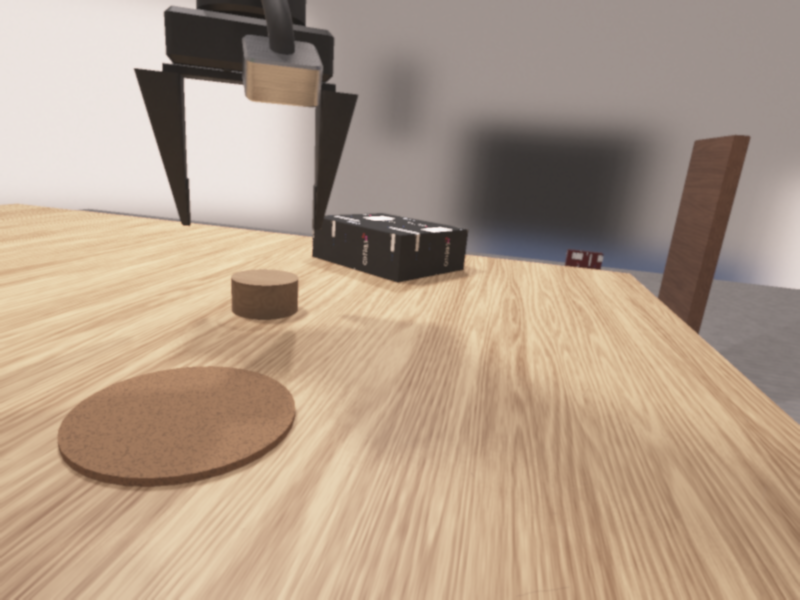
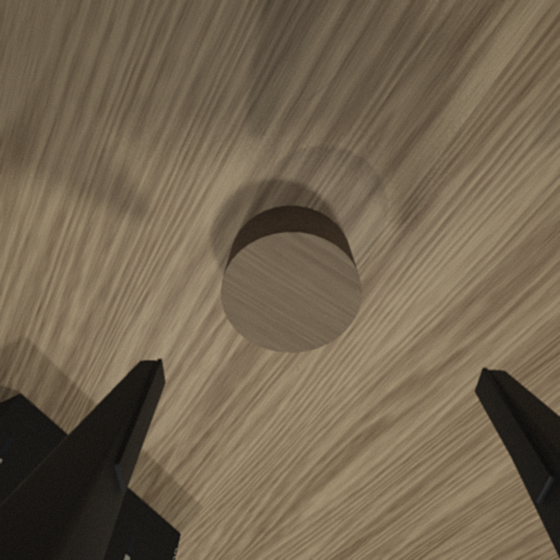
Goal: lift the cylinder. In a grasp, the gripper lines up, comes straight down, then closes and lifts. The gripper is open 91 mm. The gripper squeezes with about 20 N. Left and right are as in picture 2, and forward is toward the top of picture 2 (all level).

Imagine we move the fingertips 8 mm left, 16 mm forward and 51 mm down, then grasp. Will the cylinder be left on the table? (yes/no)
no

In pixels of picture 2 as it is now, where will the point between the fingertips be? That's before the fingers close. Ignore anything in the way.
[291, 249]

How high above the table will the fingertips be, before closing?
16 mm
